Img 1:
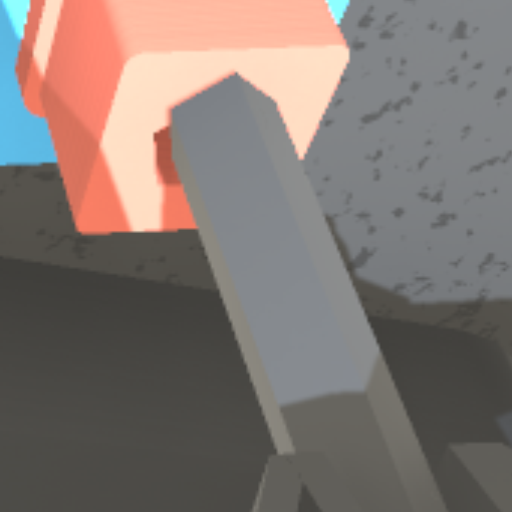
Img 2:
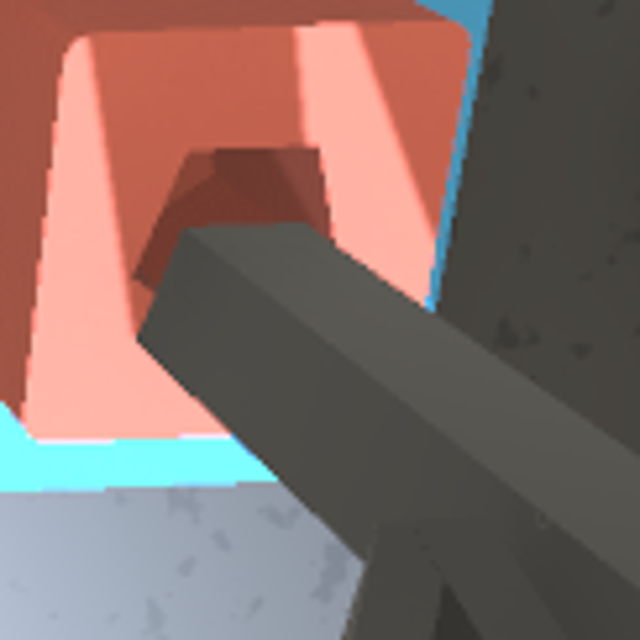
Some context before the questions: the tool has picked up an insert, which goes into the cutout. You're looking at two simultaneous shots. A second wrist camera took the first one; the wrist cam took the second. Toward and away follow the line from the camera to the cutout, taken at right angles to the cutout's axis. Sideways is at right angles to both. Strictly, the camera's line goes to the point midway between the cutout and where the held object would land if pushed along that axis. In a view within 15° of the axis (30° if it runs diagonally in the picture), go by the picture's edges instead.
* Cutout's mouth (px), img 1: (204, 145)

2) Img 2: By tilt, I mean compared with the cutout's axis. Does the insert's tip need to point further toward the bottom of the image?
No

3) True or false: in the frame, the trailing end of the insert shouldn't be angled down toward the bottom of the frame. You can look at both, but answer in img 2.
False
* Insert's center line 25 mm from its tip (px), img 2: (391, 438)
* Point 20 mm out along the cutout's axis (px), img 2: (375, 347)
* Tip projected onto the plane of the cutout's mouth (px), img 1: (216, 115)
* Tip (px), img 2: (234, 307)
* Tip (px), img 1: (217, 118)
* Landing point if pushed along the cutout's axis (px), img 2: (231, 304)

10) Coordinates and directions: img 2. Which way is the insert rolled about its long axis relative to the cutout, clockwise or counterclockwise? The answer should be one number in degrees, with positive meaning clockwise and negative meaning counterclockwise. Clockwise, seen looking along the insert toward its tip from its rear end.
-1
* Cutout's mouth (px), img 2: (240, 238)
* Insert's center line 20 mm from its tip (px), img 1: (272, 261)
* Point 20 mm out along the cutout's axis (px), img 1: (253, 281)
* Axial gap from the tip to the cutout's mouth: 0 mm

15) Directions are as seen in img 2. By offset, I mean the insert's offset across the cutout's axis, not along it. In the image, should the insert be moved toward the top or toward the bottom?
Top

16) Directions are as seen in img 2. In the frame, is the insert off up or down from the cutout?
down

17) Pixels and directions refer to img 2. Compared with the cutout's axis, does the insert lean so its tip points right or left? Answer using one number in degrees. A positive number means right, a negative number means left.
2

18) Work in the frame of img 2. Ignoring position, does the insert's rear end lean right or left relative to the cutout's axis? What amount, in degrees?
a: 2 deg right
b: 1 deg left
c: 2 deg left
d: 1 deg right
c

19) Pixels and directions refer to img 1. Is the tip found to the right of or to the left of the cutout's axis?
Right
